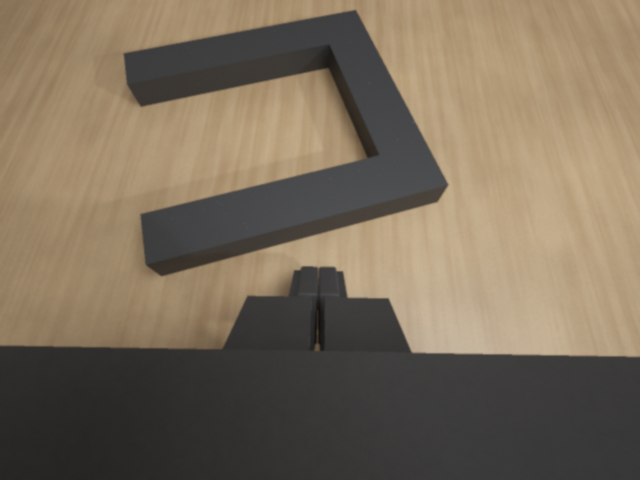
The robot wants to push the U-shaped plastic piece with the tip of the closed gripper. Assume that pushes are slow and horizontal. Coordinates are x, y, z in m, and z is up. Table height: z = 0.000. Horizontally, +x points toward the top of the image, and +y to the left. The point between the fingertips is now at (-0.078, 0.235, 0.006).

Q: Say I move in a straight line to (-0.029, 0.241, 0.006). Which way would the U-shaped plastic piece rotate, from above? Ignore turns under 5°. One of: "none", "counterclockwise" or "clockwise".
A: none

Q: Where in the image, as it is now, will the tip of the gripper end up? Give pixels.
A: (306, 178)

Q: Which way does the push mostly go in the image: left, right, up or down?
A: up

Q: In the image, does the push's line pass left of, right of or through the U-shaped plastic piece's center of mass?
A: Through it

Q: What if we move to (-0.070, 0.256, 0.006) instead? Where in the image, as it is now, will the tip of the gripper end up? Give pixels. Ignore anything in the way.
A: (265, 268)
